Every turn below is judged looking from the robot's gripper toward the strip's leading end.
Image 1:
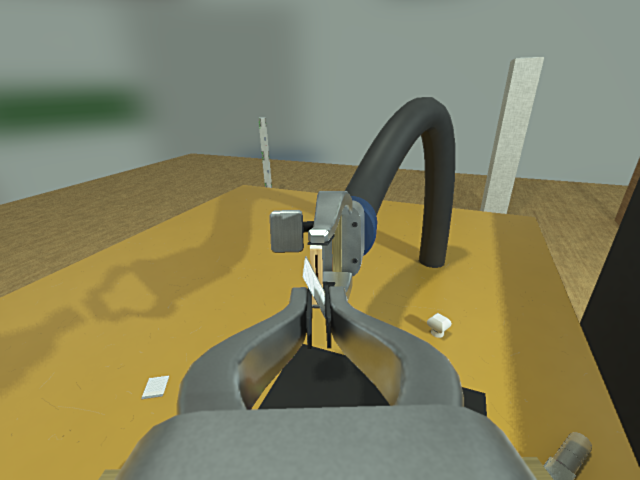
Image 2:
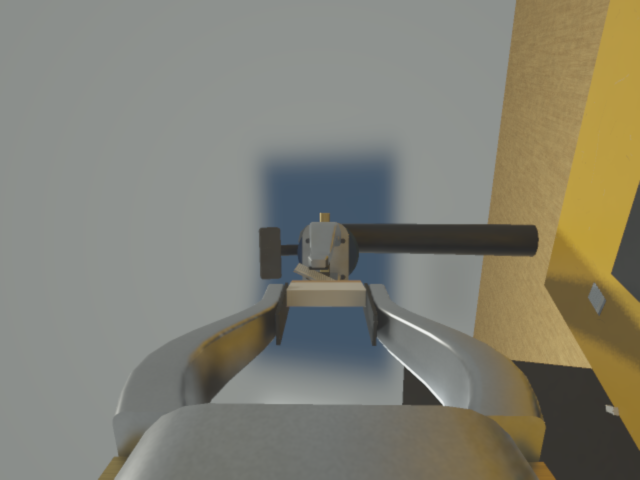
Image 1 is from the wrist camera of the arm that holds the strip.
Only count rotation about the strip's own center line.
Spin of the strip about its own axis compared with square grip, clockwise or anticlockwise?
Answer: anticlockwise
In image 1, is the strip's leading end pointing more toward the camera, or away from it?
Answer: away
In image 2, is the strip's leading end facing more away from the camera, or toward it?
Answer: toward
